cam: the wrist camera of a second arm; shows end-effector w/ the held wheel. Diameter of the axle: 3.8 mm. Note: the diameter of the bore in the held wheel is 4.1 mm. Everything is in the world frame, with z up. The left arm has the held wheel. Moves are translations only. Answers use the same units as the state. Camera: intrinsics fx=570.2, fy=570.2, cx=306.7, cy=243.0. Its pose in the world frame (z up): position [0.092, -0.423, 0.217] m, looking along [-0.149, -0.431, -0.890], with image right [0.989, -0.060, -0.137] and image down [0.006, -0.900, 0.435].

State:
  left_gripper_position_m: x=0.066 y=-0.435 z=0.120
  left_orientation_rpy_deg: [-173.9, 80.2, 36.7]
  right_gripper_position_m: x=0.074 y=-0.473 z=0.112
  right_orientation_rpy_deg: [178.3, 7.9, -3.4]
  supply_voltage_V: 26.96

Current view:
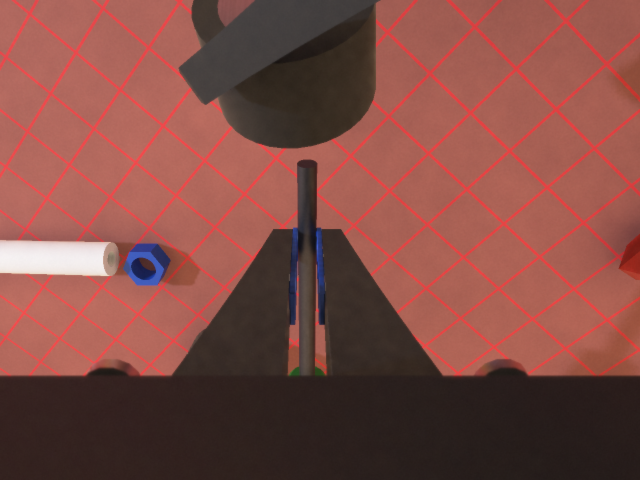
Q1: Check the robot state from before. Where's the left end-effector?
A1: x=0.066 y=-0.435 z=0.120
